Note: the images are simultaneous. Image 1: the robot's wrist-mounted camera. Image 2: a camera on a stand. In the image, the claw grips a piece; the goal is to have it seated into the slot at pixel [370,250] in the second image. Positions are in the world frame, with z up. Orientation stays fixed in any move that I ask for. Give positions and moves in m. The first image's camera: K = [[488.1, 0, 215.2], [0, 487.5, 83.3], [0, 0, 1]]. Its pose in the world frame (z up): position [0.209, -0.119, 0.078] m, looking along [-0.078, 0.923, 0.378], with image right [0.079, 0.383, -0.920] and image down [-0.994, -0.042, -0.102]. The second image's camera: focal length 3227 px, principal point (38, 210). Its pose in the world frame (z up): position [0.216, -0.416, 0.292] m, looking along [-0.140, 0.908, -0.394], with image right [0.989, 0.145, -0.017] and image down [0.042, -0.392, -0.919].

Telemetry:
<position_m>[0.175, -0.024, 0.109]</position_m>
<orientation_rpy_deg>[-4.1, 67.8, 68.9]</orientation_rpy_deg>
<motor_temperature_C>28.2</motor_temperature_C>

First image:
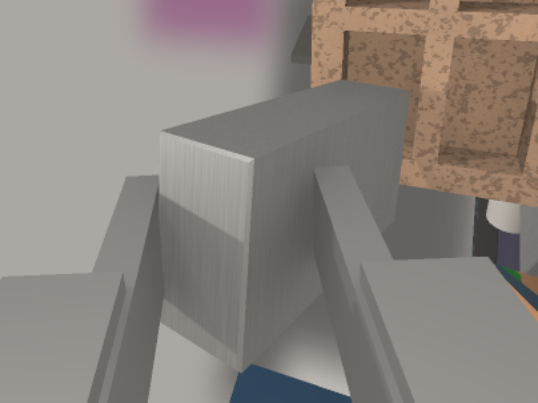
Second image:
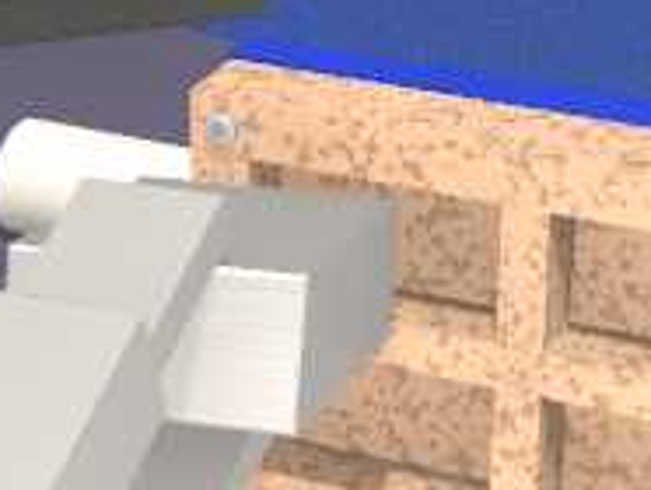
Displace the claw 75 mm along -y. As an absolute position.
[0.175, -0.099, 0.109]
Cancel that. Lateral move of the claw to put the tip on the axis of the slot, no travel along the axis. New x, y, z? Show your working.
Now at [0.175, -0.024, 0.109]
Move by [0.012, -0.004, -0.001]
x: 0.175 + 0.012 = 0.187
y: -0.024 - 0.004 = -0.028
z: 0.109 - 0.001 = 0.108
Final answer: [0.187, -0.028, 0.108]
